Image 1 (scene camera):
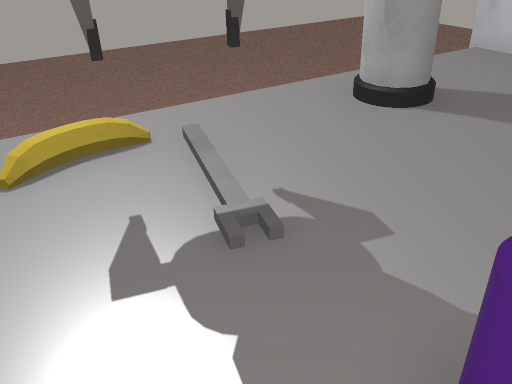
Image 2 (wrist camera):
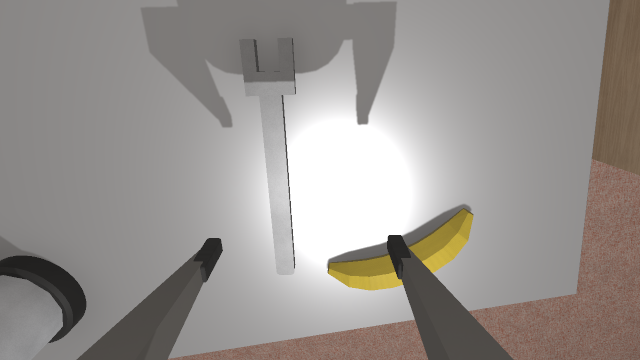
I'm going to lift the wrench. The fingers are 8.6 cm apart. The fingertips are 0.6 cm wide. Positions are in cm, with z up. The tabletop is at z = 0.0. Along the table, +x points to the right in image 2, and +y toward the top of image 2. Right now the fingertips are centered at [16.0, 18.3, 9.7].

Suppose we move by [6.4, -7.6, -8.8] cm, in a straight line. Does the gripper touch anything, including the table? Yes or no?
Yes
